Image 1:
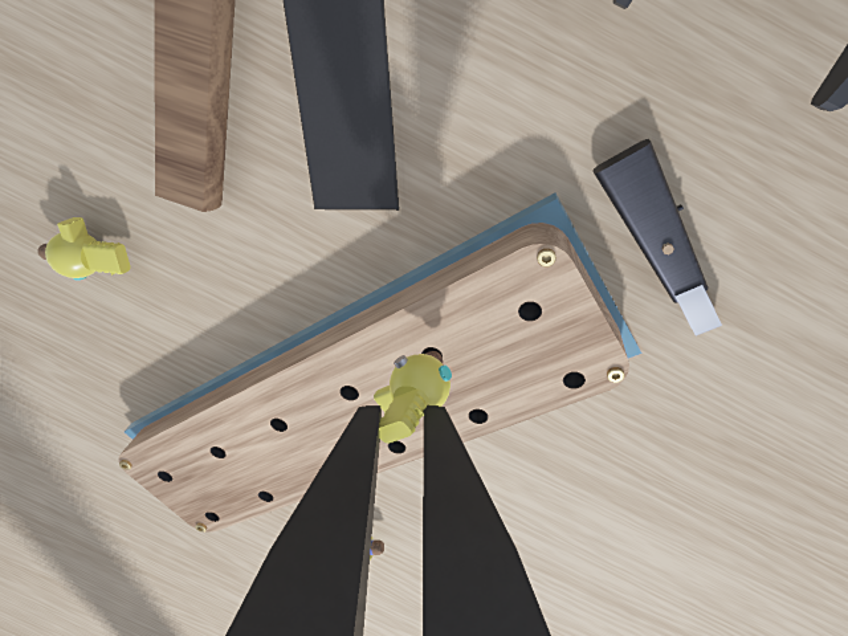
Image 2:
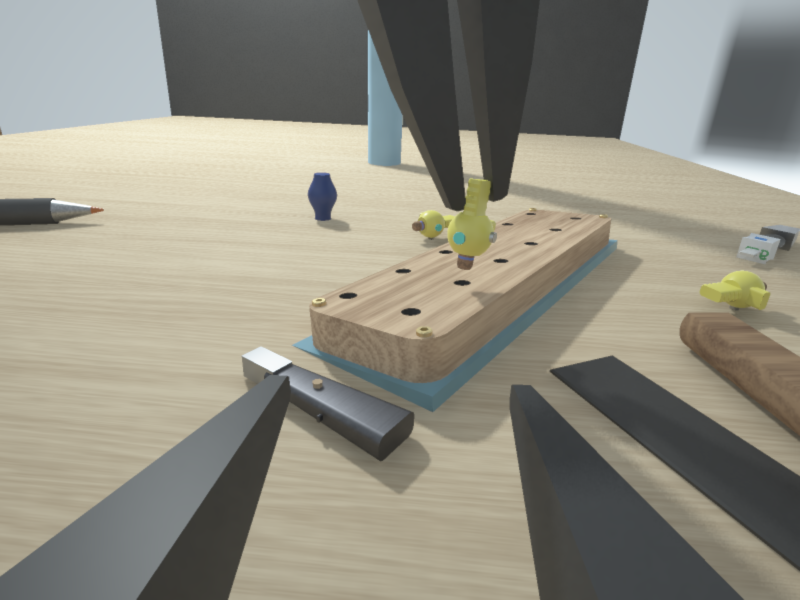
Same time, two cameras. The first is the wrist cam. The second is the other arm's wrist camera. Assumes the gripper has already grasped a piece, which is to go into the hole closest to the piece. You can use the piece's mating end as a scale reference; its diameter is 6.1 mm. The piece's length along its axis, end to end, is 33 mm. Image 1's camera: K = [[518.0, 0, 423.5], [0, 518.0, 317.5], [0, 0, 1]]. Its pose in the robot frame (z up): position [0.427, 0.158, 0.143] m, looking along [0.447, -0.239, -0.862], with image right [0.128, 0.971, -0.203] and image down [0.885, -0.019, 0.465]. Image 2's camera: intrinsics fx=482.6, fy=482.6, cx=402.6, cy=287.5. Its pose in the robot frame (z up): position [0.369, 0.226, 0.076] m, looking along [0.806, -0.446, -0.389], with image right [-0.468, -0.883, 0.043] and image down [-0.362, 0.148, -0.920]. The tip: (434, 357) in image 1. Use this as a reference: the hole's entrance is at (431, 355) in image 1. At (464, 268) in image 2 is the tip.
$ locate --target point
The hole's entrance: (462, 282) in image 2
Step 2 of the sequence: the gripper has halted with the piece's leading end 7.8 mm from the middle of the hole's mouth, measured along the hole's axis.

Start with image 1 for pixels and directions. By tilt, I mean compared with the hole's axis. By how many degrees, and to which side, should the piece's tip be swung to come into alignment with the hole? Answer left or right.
10 degrees, left
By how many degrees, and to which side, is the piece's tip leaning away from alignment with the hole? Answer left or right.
10 degrees, right
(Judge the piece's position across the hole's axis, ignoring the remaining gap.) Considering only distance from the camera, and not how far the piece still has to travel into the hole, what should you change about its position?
Move it farther from the camera
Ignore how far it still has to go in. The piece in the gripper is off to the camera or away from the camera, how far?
To the camera, 5.5 mm.
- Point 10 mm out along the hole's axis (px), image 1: (427, 375)
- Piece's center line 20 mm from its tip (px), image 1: (411, 399)
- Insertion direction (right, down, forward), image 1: [0.15, -0.53, 0.83]
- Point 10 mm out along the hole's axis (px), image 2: (462, 258)
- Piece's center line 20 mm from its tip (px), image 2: (473, 216)
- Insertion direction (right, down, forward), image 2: [0.03, 0.94, 0.34]
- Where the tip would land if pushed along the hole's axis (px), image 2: (463, 287)
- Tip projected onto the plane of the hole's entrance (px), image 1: (438, 342)
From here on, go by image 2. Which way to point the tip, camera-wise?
Away from the camera.
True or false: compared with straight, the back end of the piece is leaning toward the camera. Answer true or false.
false
